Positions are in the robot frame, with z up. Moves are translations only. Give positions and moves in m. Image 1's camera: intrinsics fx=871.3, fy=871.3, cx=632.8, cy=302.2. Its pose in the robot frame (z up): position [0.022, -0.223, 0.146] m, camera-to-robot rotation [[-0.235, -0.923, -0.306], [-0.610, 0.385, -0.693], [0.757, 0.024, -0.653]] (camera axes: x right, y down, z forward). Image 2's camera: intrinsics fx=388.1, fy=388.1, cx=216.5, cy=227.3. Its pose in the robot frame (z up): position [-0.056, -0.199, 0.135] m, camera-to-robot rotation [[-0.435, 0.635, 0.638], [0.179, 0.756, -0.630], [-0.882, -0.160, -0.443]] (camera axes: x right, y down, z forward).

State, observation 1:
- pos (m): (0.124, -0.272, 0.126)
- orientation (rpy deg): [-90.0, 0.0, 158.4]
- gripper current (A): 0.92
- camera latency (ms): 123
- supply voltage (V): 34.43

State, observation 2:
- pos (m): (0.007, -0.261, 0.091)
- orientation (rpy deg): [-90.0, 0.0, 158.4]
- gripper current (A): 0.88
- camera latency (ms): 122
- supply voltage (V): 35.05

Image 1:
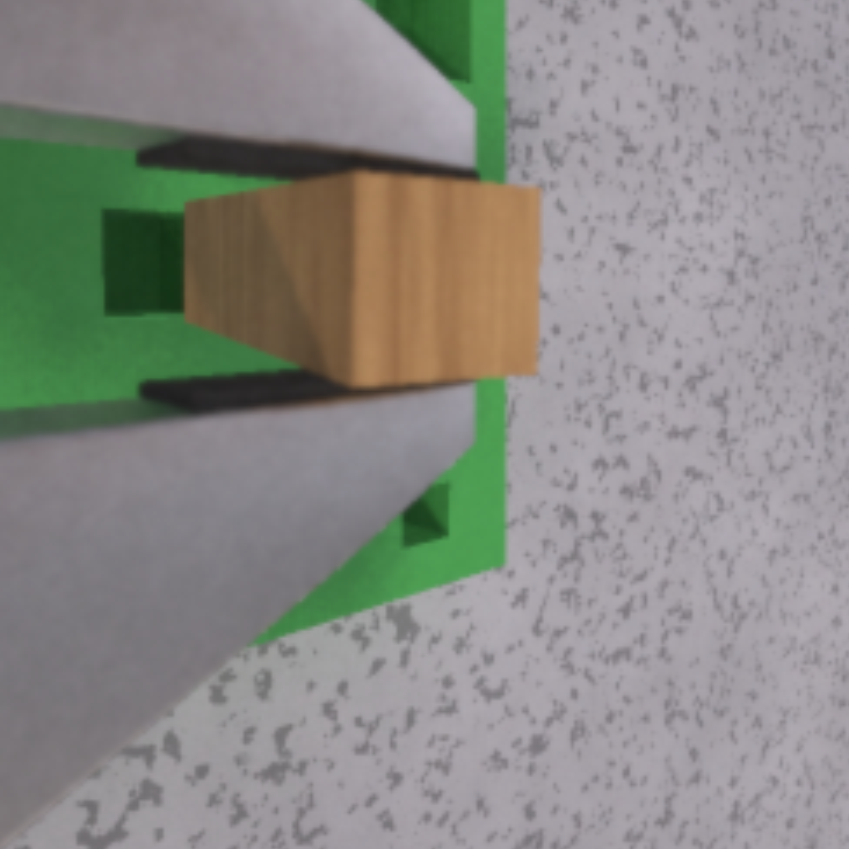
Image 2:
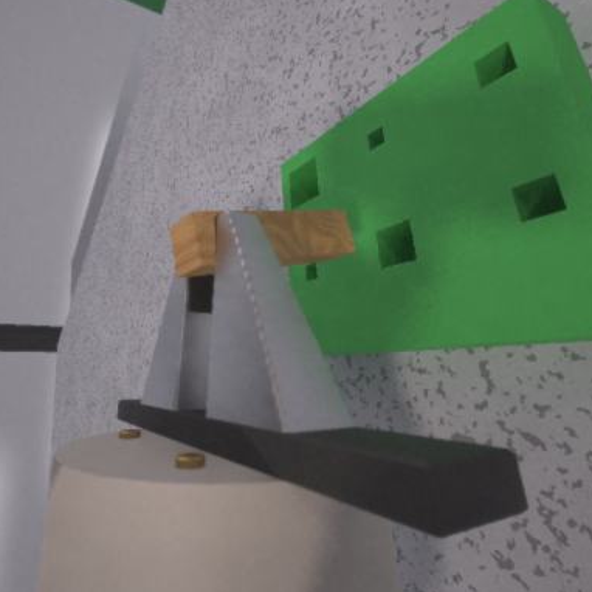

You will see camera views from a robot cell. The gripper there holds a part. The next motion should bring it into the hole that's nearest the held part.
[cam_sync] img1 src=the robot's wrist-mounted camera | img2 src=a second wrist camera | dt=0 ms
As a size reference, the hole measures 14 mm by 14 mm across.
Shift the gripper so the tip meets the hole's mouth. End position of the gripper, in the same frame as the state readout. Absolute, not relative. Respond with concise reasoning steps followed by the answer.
Now at (0.007, -0.261, 0.091)
Move by (0.000, -0.001, -0.028)
x: 0.007 + 0.000 = 0.007
y: -0.261 - 0.001 = -0.262
z: 0.091 - 0.028 = 0.063
Answer: (0.007, -0.262, 0.063)
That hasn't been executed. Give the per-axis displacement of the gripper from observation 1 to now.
(-0.117, 0.011, -0.035)
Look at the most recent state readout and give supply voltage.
35.05 V
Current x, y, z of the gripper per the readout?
(0.007, -0.261, 0.091)
